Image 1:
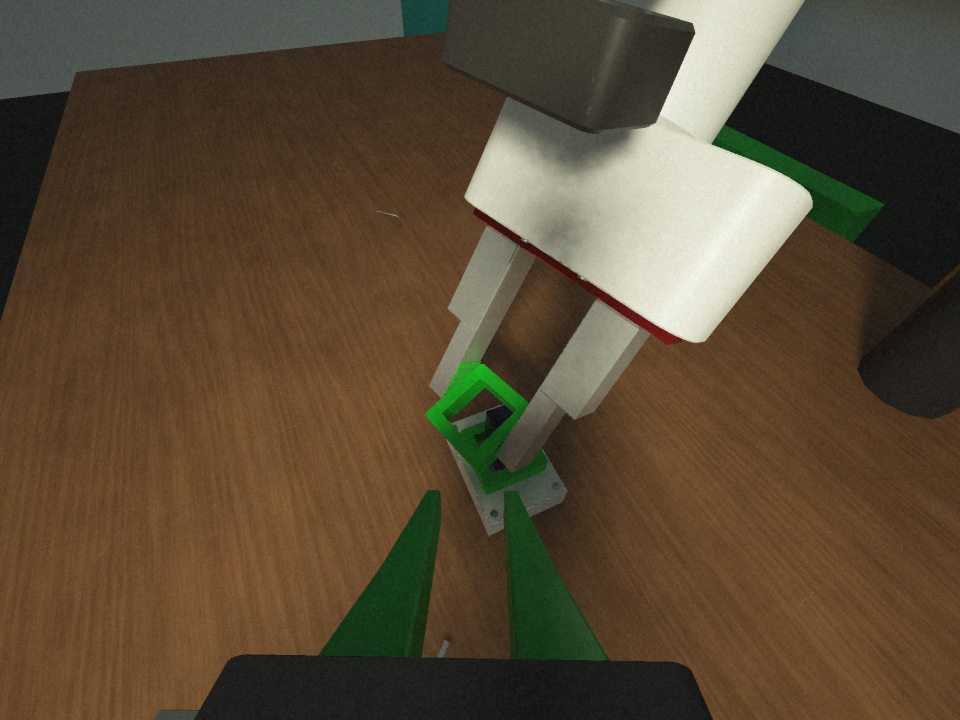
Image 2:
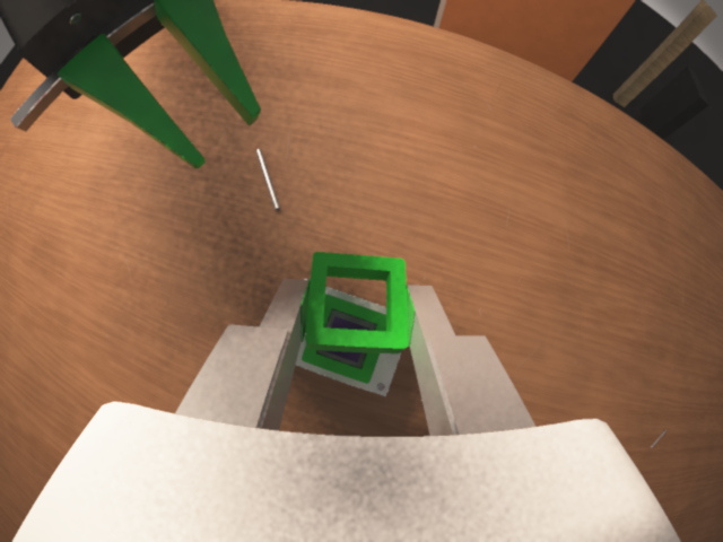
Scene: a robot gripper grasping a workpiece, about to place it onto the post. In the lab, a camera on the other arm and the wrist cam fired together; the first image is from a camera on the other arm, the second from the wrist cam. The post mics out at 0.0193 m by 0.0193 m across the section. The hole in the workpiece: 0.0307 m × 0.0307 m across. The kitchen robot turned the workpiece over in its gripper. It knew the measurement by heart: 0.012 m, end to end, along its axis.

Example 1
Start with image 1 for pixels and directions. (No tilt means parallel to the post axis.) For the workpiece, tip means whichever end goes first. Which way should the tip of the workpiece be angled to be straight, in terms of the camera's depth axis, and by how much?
Toward the camera, 8.4°
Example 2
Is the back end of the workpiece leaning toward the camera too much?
Yes
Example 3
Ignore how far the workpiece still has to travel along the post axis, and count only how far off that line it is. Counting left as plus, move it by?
-14.1 mm
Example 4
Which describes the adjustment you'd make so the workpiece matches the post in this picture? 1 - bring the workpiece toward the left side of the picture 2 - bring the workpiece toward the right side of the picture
2
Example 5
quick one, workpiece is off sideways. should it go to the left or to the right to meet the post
to the right
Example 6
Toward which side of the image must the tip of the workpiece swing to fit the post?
Left
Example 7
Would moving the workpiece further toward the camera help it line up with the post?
No
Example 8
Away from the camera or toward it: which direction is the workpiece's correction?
Away from the camera.
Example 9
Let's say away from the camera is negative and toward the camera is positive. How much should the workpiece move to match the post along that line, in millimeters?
-9.3 mm
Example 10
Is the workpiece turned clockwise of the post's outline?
No.
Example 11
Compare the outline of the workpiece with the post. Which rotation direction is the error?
Counterclockwise
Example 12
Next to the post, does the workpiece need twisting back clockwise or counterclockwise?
clockwise
